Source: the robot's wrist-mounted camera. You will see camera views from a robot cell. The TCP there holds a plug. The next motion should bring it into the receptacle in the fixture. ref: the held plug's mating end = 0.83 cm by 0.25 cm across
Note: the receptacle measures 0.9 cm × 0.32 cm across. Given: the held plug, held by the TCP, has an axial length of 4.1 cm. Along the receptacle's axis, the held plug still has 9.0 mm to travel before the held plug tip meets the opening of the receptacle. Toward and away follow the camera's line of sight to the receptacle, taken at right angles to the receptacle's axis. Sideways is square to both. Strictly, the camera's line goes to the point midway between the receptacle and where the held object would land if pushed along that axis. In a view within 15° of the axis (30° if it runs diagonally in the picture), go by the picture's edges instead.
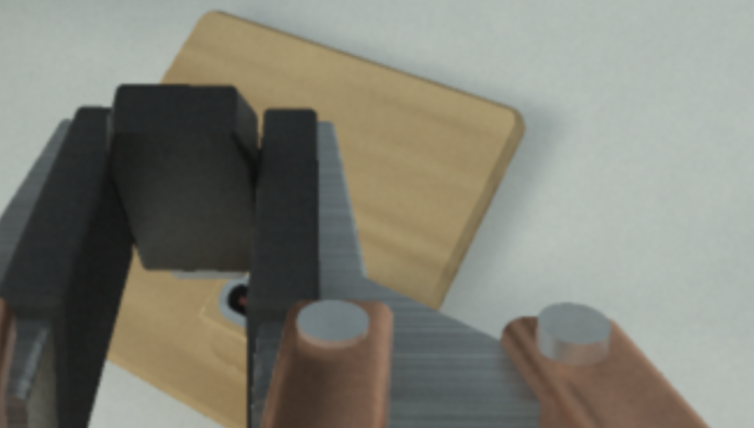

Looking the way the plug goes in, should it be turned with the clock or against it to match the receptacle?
With it
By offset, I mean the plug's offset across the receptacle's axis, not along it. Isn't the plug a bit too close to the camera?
No
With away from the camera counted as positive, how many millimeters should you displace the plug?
-2.5 mm
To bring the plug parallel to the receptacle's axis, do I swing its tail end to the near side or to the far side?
Far side
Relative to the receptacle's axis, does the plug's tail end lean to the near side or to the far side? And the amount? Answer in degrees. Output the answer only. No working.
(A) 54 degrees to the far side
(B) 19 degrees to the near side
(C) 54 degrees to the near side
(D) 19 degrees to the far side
B
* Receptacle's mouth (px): (261, 308)
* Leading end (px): (209, 267)
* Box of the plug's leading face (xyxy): [169, 255, 248, 280]
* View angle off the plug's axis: 17 degrees
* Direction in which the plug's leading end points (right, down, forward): [0.01, 0.54, 0.84]
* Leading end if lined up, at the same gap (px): (228, 276)
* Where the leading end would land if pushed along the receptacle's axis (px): (242, 299)
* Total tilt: 21 degrees
